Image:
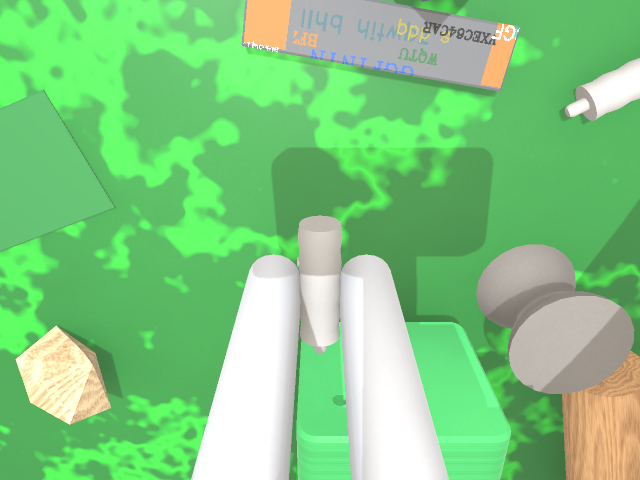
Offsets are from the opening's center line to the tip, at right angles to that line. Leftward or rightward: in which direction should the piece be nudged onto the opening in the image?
Rightward
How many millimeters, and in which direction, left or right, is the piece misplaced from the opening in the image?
5.3 mm, left
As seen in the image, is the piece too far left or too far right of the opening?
Too far left
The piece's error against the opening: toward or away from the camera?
Away
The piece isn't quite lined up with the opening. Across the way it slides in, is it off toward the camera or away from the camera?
away
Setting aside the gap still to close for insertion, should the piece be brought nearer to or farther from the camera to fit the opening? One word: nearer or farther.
nearer
